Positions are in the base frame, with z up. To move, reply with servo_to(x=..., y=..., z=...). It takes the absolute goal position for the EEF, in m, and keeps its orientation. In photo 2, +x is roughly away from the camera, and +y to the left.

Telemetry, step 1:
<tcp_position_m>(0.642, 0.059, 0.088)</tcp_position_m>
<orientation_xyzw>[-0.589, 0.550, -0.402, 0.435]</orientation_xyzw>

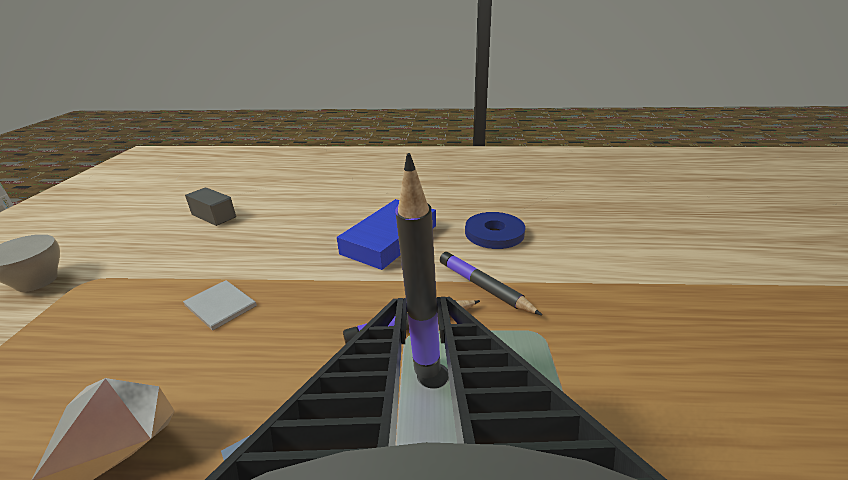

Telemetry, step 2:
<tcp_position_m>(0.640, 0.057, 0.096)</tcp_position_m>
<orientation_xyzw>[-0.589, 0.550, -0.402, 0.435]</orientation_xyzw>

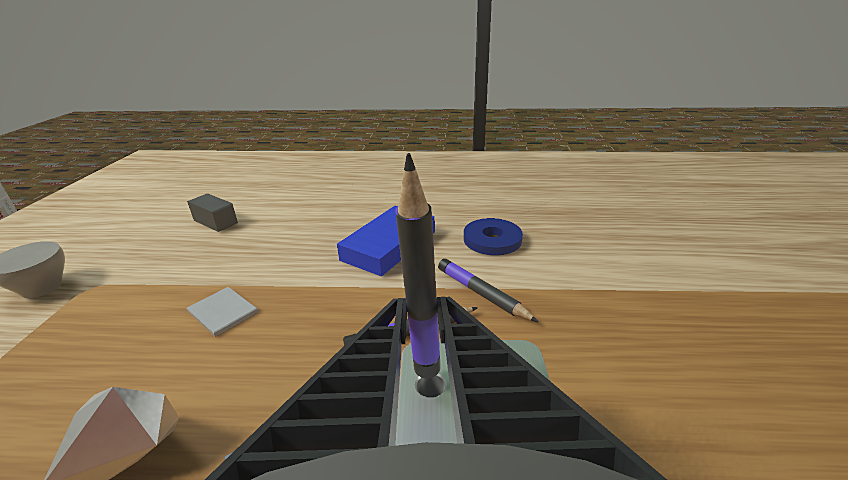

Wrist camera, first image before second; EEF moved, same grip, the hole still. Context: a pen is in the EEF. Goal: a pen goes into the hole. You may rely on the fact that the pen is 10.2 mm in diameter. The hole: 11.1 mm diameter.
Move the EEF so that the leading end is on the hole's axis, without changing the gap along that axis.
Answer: servo_to(x=0.639, y=0.056, z=0.096)

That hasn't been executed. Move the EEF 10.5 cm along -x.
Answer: servo_to(x=0.535, y=0.057, z=0.096)

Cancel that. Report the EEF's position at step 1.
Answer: (0.642, 0.059, 0.088)
